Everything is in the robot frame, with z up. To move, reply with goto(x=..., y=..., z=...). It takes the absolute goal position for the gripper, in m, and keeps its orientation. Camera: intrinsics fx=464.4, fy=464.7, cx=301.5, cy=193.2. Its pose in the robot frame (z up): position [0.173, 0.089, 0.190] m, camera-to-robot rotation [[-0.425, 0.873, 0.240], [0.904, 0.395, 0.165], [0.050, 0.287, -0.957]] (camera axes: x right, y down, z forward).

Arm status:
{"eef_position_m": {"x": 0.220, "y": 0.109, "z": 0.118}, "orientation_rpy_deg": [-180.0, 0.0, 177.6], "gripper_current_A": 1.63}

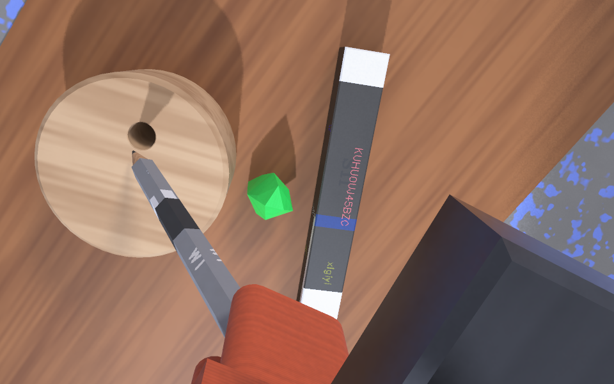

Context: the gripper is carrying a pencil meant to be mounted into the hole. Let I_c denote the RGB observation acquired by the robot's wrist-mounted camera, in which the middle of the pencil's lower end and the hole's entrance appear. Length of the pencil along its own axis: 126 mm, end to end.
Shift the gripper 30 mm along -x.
goto(x=0.190, y=0.109, z=0.118)
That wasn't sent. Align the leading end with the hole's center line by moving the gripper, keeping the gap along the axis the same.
goto(x=0.215, y=0.109, z=0.118)
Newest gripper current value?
1.63 A
